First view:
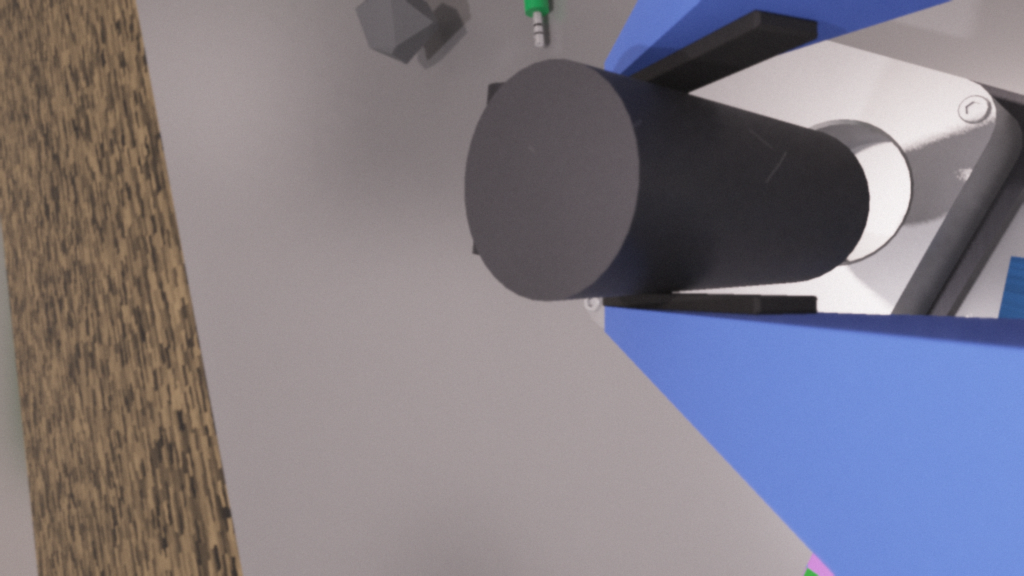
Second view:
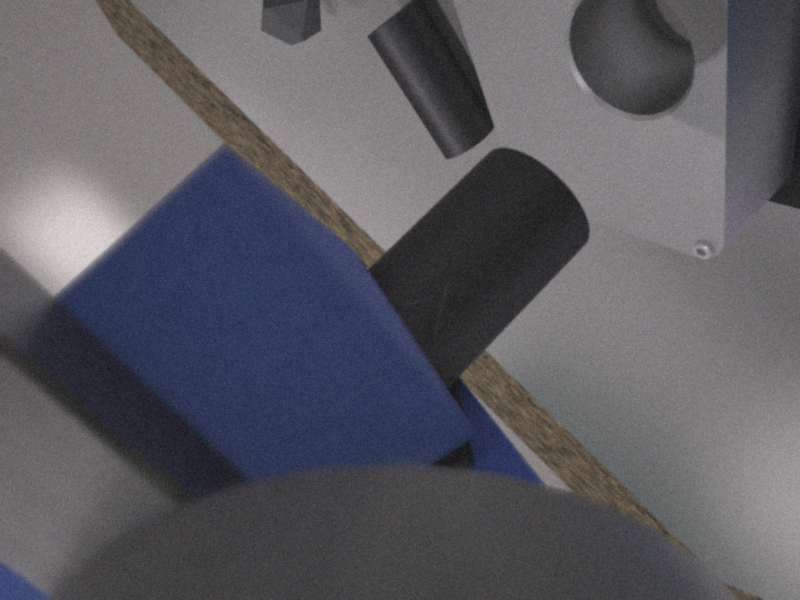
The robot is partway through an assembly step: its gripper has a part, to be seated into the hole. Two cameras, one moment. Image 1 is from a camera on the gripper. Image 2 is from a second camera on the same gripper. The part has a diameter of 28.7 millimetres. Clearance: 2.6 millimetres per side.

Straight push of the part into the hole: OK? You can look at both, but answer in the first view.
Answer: Not yet. Tilt the part's back end 2° up in the image, pivoting on its leading end. Move the part 4.6 mm up in the image and 11.0 mm farther from the camera. Then push it straight in.
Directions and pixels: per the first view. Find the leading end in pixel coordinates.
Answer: (789,206)
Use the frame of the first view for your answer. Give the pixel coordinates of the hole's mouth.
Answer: (832,193)
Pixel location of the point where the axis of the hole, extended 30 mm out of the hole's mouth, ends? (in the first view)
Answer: (780,180)
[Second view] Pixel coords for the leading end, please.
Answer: (534,201)
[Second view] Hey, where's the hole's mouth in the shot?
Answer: (623,57)
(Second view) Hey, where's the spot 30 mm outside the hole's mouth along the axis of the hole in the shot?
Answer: (542,133)
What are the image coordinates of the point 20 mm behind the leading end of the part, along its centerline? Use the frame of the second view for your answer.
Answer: (470,264)
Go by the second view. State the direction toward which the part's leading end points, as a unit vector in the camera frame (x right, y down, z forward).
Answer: [0.70, -0.70, 0.15]
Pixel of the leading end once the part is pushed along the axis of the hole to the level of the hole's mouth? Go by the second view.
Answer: (668,71)
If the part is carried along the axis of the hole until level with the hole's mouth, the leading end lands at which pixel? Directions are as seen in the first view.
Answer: (872,222)
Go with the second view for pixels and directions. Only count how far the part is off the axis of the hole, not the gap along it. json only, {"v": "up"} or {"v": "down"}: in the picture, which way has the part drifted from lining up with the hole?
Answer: {"v": "down"}
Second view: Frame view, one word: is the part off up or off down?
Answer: down
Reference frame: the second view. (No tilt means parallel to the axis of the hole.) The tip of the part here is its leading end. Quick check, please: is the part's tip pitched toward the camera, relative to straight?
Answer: Yes
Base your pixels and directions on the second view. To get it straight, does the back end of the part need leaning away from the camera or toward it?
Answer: Toward the camera
